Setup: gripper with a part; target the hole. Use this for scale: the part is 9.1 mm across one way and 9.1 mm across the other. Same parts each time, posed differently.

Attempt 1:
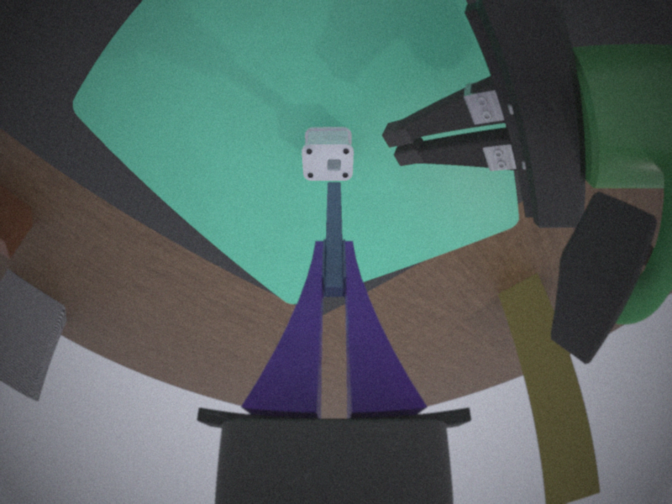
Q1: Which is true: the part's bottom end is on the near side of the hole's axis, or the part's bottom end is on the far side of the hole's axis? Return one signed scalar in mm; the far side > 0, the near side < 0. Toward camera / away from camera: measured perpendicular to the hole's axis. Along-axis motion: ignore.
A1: 0.0

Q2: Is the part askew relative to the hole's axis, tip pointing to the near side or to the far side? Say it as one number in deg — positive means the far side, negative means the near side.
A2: 0

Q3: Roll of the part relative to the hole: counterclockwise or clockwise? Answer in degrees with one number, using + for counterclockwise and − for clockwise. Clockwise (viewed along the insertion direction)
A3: 0
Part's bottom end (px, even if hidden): (334, 186)
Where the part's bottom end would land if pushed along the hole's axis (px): (334, 165)
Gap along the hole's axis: 28.8 mm

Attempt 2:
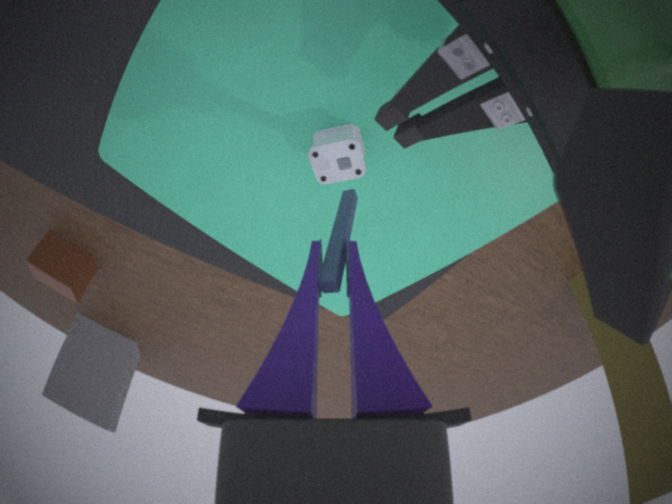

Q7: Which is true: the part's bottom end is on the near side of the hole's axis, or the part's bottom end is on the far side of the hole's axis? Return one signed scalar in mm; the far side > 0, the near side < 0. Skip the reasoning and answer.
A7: +11.9

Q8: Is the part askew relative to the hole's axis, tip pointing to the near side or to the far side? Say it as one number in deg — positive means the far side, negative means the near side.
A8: +4

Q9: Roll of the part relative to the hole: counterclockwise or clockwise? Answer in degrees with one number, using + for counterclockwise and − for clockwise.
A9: +4
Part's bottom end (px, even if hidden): (350, 195)
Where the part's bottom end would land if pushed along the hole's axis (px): (350, 177)
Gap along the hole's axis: 23.1 mm

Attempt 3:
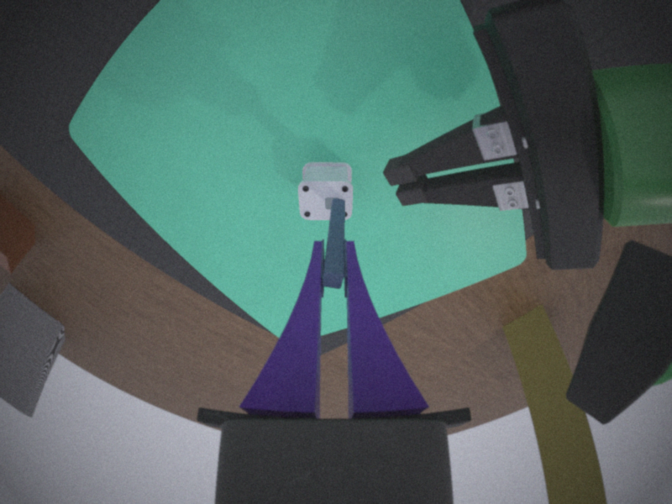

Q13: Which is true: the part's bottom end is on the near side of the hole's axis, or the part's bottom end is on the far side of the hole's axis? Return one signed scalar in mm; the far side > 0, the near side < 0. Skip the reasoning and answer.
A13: -0.3

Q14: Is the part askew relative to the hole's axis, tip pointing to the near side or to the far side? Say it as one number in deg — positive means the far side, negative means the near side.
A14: +8

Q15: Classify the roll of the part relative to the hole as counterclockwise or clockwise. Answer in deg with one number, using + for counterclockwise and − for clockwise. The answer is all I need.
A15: -10
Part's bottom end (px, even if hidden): (338, 204)
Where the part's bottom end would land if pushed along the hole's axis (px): (338, 203)
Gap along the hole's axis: 1.3 mm

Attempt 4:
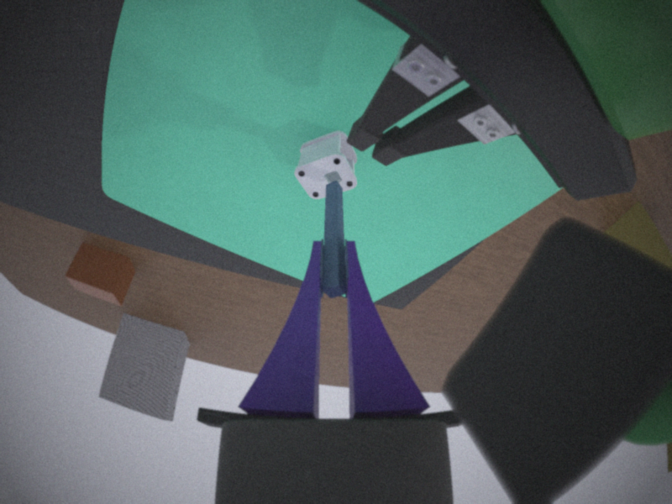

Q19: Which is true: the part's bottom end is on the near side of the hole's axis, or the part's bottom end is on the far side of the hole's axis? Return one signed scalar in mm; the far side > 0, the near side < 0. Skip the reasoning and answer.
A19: +1.1

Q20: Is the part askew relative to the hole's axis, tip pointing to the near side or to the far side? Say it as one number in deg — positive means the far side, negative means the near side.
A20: +5

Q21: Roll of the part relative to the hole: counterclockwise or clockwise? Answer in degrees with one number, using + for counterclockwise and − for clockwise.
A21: +5
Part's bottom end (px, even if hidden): (334, 186)
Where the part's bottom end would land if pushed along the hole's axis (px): (334, 179)
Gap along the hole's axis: 8.2 mm

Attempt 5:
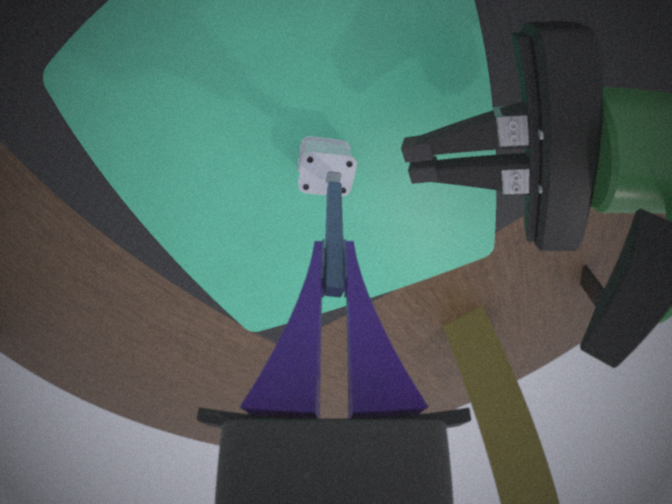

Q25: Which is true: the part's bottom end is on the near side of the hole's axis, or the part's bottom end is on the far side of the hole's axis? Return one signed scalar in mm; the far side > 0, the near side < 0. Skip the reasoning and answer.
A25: +2.2

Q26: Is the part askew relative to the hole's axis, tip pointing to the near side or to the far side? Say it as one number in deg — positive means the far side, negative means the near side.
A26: -4

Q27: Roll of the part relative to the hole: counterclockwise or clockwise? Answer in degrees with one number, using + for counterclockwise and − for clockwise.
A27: 0
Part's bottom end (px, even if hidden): (334, 186)
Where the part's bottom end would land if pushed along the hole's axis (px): (332, 181)
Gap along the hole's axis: 8.3 mm

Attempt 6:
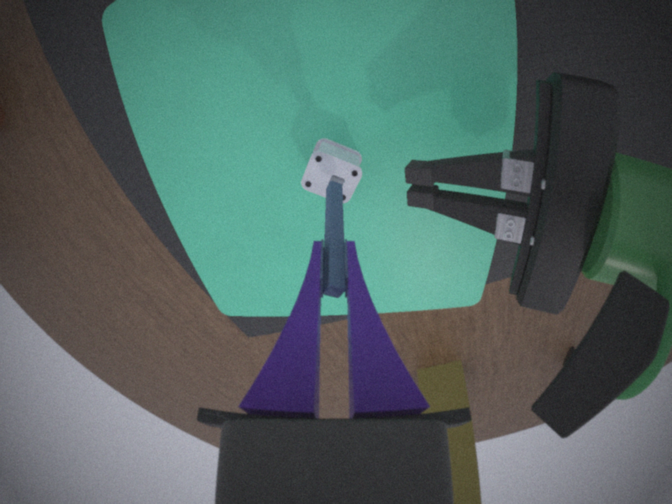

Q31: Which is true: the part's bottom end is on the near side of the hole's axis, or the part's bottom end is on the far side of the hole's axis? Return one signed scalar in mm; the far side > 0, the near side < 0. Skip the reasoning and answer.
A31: -1.7

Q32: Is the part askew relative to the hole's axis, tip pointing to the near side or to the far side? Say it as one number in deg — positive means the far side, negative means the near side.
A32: -8

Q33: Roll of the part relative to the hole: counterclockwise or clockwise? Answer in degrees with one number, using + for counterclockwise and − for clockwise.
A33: -2
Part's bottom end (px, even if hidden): (334, 186)
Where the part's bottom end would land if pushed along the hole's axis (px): (335, 180)
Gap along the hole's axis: 10.4 mm
